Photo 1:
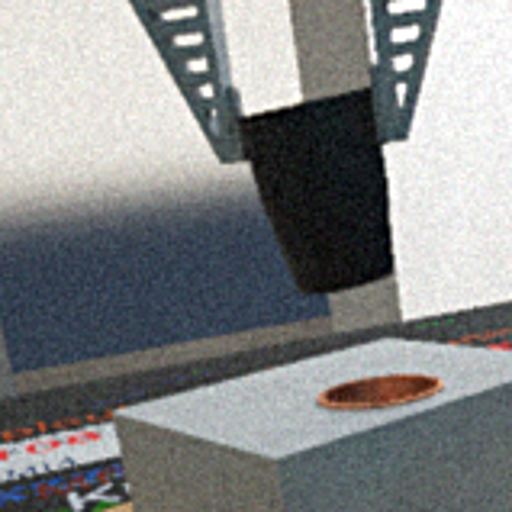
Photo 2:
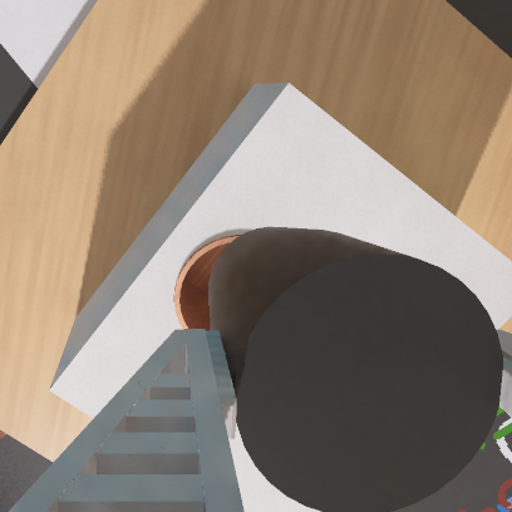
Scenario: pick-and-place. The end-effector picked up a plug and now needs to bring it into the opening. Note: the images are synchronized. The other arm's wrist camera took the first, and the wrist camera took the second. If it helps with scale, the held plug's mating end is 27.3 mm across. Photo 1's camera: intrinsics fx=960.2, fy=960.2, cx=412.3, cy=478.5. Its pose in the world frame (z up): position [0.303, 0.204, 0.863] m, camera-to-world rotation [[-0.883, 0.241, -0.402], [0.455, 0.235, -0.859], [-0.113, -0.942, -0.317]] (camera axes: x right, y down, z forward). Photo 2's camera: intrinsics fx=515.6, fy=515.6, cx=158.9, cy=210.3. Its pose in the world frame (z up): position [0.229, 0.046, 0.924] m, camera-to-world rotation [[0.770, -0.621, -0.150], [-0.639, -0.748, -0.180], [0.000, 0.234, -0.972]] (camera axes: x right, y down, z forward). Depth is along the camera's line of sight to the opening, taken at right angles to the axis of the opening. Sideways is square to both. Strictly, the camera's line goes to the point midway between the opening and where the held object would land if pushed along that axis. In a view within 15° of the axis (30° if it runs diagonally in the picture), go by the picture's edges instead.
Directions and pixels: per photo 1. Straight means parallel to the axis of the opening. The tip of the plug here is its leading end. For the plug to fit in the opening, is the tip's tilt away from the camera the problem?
Yes
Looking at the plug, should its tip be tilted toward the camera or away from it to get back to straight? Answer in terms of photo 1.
toward
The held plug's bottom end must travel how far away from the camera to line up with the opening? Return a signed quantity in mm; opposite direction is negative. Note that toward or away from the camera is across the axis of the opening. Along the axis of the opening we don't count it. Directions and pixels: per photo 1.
13.5
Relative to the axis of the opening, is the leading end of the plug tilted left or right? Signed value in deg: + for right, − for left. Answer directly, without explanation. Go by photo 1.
6
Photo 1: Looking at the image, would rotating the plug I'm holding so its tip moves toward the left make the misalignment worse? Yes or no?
No
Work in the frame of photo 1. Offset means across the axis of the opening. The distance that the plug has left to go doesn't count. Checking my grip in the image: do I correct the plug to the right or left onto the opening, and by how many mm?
Right, 4.5 mm
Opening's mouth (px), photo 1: (380, 388)
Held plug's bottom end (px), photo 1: (346, 280)
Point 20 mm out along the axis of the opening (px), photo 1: (369, 305)
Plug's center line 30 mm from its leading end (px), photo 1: (312, 137)
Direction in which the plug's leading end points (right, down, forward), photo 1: [0.20, 0.90, 0.38]
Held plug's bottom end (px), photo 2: (269, 287)
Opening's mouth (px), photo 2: (239, 299)
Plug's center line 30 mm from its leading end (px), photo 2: (342, 360)
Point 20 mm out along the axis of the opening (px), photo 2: (255, 339)
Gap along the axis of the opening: 27.9 mm
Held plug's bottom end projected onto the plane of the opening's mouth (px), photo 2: (243, 240)
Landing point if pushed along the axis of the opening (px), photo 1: (363, 404)
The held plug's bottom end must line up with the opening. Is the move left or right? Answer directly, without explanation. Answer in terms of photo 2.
Left
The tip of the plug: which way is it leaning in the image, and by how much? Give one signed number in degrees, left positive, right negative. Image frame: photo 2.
6°
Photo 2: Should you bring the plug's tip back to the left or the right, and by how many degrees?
The right, 6°
